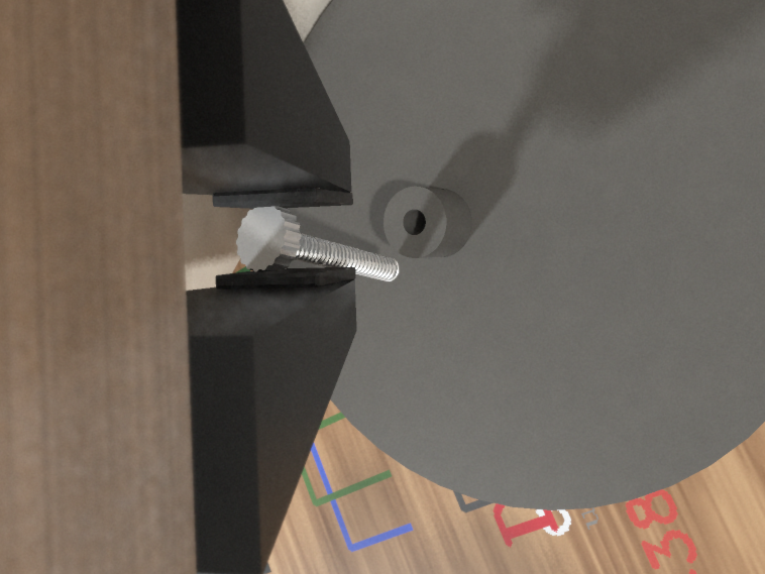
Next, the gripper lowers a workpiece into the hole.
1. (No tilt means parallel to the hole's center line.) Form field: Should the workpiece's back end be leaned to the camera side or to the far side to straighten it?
The back end should be leaned 7° to the camera side.

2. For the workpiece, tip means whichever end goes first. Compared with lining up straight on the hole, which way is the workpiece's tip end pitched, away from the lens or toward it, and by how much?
Toward the lens, 7°

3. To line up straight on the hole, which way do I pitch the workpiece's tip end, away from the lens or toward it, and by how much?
Away from the lens, 7°

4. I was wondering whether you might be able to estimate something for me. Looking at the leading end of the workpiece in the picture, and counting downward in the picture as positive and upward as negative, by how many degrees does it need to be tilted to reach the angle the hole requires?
-11°

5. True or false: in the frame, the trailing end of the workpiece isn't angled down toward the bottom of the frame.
True

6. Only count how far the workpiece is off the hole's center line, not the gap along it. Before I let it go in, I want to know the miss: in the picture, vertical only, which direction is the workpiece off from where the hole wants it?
Down

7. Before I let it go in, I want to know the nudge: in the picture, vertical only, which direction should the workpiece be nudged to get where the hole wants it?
Up

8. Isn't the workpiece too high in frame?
No

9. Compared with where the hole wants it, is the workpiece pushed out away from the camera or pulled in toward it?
Pushed out
